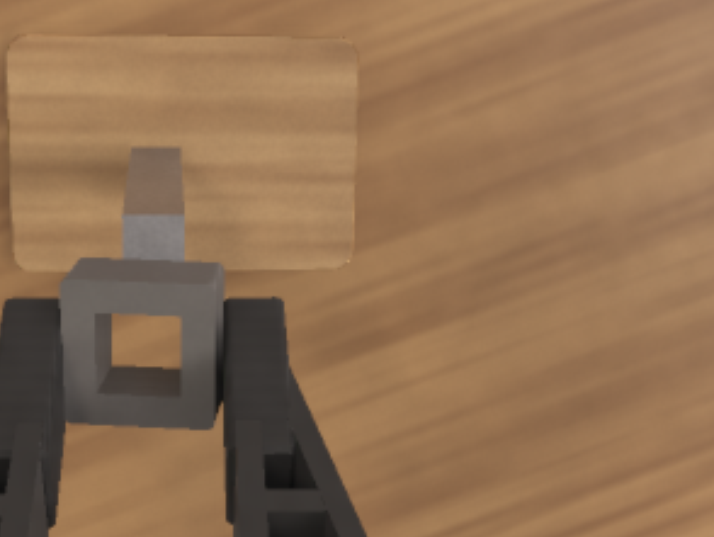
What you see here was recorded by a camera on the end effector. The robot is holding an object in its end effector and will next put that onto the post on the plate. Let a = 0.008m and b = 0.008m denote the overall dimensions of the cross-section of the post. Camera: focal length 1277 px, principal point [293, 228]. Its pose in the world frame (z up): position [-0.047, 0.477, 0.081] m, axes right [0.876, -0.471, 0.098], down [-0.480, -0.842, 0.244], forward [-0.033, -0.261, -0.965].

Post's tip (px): [153, 245]
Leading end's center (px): [151, 328]
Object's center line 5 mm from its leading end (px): [143, 345]
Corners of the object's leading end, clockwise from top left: [77, 256], [224, 261], [223, 400], [81, 393]
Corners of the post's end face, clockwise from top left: [121, 215], [184, 215], [184, 275], [122, 275]
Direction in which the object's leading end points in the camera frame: [0.07, -0.27, 0.96]
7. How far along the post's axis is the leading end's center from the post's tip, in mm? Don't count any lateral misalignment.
Unclear when looking along the axis: roughly 13 to 31 mm. A side view would settle it.
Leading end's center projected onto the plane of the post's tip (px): [153, 258]
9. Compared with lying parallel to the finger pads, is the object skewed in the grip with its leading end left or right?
Right
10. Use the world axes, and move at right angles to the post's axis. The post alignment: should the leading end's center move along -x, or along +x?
+x
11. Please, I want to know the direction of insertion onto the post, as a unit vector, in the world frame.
[0.00, 0.00, -1.00]
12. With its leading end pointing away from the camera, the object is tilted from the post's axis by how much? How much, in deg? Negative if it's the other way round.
-2
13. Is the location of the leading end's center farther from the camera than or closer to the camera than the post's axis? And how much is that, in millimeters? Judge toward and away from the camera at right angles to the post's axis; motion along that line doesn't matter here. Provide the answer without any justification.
Farther, 2 mm
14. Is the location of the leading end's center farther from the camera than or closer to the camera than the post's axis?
Farther
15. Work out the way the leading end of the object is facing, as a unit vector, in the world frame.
[0.16, -0.06, -0.99]
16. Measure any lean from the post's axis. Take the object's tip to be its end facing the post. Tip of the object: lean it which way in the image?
Left
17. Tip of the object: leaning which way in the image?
Right
